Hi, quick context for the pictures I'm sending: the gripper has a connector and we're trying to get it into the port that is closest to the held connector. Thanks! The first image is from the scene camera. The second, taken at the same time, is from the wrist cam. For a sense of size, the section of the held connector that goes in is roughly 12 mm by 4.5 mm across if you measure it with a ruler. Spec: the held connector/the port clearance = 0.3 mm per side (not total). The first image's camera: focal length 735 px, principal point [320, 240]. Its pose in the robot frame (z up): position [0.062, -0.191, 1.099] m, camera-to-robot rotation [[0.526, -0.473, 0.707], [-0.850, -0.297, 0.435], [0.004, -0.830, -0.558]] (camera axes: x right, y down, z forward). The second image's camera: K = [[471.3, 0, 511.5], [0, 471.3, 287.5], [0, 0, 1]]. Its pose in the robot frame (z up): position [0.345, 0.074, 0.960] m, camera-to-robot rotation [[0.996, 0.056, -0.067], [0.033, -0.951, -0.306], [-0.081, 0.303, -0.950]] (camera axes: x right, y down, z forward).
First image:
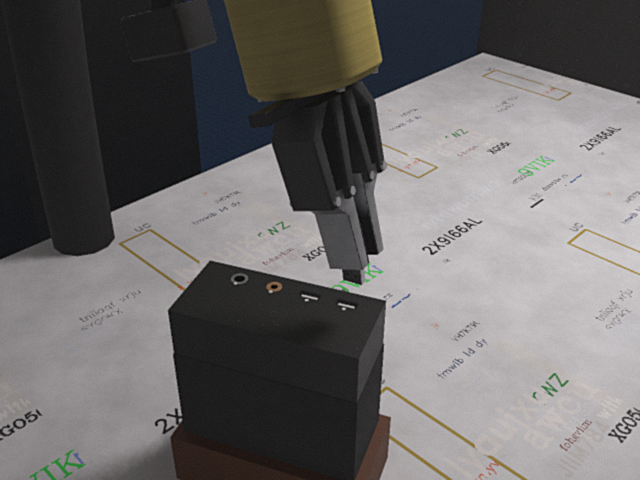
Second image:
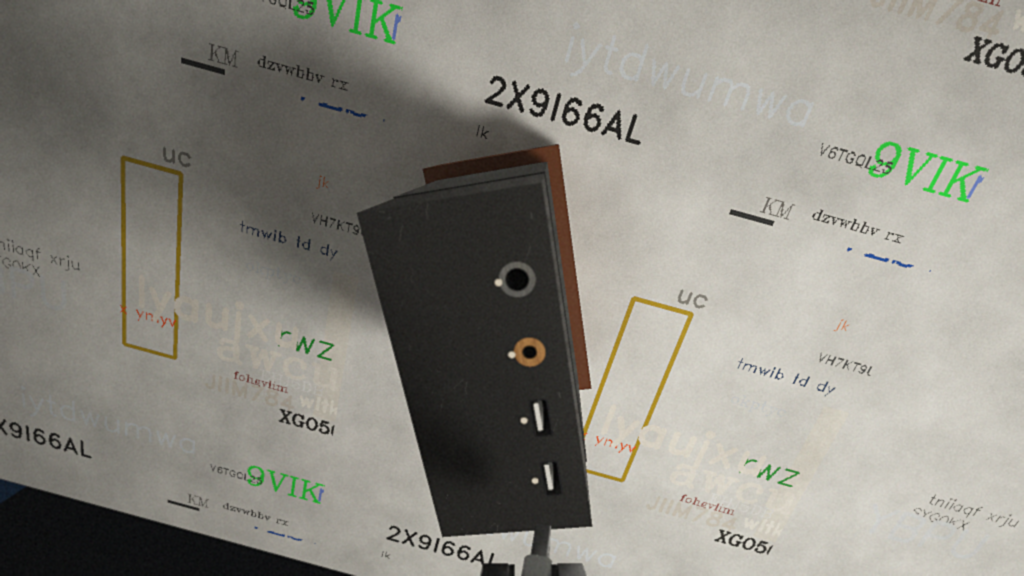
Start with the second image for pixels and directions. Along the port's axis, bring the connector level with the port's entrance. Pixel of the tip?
[543, 491]

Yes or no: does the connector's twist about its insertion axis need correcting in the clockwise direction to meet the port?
No

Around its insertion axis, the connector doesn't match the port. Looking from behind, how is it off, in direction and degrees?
Clockwise by 10°

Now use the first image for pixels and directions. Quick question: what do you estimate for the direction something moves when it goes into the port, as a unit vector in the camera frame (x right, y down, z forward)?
[0.00, 0.83, 0.56]

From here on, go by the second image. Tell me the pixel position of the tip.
[542, 541]

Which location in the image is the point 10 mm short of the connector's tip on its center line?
[538, 569]

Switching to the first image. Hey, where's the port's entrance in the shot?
[346, 303]

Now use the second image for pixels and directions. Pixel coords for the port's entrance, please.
[551, 478]

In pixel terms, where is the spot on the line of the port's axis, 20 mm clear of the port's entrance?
[551, 527]

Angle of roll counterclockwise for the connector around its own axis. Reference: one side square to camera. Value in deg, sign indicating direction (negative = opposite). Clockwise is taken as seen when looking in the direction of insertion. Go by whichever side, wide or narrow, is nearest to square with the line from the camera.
5

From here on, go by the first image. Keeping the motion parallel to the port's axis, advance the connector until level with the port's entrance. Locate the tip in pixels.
[353, 308]

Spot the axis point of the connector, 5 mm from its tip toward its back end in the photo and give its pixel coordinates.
[353, 273]

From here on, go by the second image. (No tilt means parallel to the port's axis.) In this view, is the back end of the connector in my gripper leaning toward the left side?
Yes

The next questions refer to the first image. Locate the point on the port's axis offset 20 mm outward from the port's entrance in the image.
[347, 275]

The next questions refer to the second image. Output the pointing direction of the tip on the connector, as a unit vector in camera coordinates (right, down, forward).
[0.16, -0.24, 0.96]

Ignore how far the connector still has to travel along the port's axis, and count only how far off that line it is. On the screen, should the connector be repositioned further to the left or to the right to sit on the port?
It should be repositioned further to the right.

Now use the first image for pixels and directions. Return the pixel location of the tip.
[354, 280]

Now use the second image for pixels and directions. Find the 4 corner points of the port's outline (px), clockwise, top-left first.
[540, 463], [556, 461], [561, 493], [546, 495]

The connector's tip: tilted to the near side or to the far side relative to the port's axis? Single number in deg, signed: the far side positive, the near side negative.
4

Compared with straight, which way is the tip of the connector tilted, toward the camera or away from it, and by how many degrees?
Away from the camera, 4°

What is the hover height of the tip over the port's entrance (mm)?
20.1

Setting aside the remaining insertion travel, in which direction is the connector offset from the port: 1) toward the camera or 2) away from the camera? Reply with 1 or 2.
2
